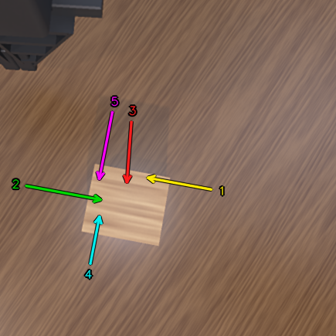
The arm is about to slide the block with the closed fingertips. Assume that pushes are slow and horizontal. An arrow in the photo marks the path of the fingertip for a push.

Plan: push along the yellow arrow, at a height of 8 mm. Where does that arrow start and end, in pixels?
From (211, 189) to (148, 177)

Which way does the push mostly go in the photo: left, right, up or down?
left

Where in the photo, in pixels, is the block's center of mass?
(126, 204)

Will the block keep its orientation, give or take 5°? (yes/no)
no
